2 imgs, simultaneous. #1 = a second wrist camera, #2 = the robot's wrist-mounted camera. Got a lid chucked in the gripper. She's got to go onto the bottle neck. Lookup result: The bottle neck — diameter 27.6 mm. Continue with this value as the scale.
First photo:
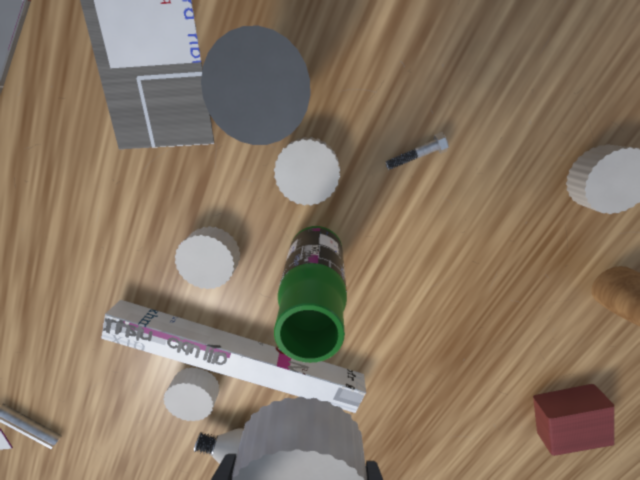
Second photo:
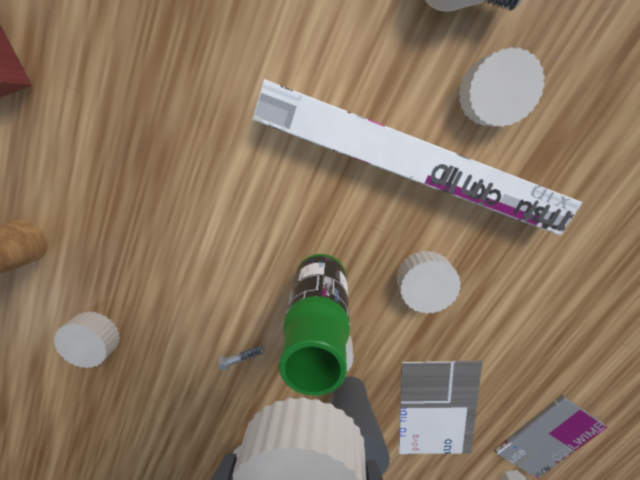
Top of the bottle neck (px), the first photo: (309,334)
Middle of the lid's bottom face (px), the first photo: (302,442)
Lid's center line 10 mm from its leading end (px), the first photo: (300,477)
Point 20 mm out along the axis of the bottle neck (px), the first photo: (306,372)
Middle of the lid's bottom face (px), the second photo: (304,445)
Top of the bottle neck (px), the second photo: (312,370)
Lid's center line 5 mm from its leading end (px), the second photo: (302,461)
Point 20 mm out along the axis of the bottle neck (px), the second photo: (309,409)
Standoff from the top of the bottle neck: 39.8 mm
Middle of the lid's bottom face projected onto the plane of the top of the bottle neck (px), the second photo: (312,354)
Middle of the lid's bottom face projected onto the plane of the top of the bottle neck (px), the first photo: (309,350)
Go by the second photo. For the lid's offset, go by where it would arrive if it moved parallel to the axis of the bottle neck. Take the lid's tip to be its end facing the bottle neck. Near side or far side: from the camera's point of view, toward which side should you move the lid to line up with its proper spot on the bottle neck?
Far side
